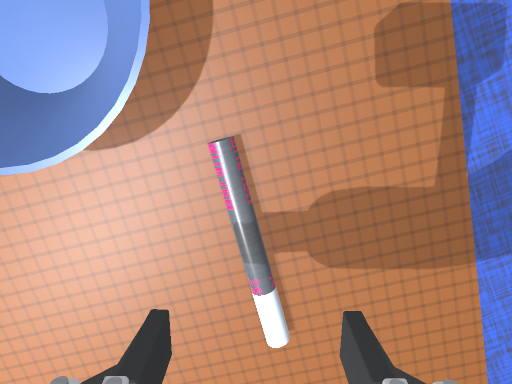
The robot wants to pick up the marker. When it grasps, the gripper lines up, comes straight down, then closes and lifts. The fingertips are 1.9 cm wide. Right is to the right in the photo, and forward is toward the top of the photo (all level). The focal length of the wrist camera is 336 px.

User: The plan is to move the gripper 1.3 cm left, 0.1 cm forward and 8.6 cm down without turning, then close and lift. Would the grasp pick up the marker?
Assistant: Yes.

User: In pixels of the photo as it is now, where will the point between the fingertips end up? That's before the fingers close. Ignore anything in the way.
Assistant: [236, 243]

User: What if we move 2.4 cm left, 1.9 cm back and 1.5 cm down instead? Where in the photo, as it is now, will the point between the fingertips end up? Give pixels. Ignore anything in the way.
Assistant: [201, 348]
